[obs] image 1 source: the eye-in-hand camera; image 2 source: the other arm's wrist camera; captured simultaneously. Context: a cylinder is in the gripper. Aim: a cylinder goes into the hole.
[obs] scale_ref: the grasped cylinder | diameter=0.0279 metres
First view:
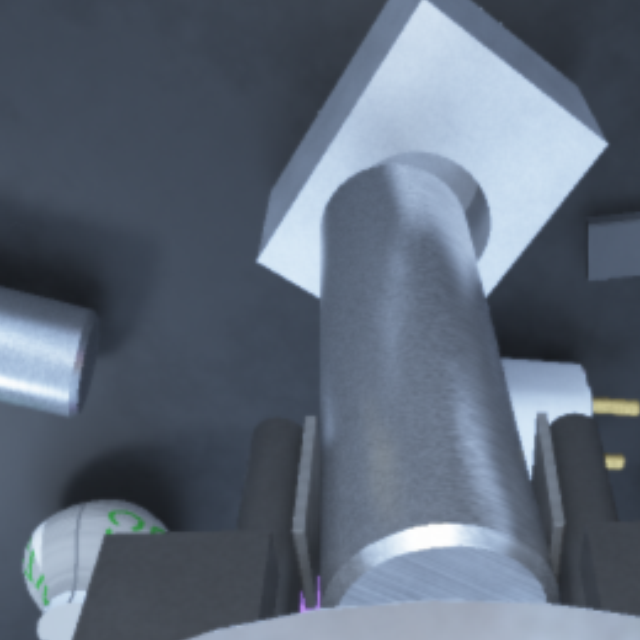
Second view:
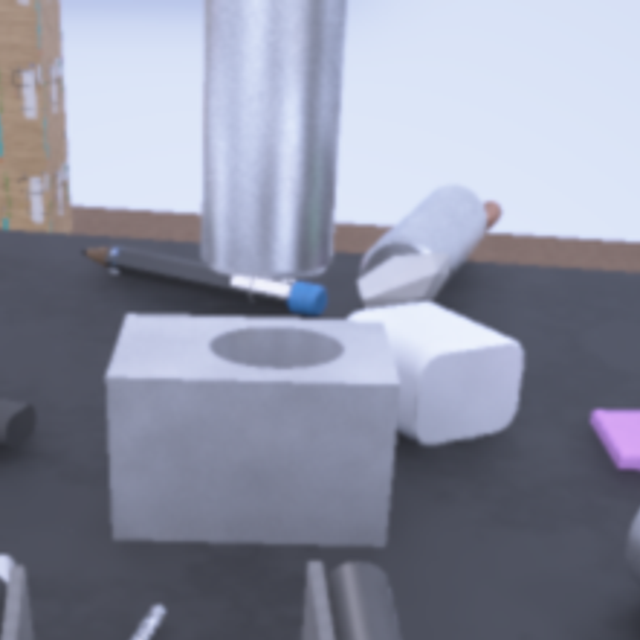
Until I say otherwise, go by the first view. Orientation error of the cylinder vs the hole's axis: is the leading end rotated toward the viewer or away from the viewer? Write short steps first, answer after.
If it were straight, the cylinder would be seen about 24° from end-on
It's seen about 26° from end-on
Its rear end leans 26 - 24 = 2° away from the viewer, so its leading end points toward the viewer
Answer: toward
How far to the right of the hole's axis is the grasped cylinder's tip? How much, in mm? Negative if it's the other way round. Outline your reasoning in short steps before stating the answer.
Leading end at (393, 232), hole at (418, 225)
Gap along the axis ≈ 19.9 mm
Pushed straight in, it lands at (392, 191)
Its miss has a component of 23.6 px to the left
Scale that way ≈ 4.79 px/mm
Offset = 23.6 / 4.79 = 4.9 mm
Answer: -4.9
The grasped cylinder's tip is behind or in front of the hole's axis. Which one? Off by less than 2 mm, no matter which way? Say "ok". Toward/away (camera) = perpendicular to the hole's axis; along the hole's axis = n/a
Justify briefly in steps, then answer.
The first view: leading end at (393, 232), hole at (418, 225)
The second view: leading end at (266, 266), hole at (276, 346)
Let g be the gap along the axis, d the offset away from the first view's camera, and s the offset to the right in the first view
s ≈ -4.9 mm
In the first view it looks 1.0 mm out along the axis: 0.4 g + 0.92 d + 0.03 s = 1.0
In the second view it looks 16.4 mm out along the axis: 0.95 g + 0.19 d + 0.23 s = 16.4
Solving: g = 19.9 mm, d = -7.4 mm
Answer: in front
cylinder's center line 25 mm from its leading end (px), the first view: (402, 299)
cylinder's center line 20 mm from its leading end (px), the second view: (270, 165)
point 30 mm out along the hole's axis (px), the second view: (281, 208)
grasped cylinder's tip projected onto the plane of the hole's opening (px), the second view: (263, 358)
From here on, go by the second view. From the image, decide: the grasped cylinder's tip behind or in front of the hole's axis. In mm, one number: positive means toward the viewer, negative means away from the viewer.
8.5
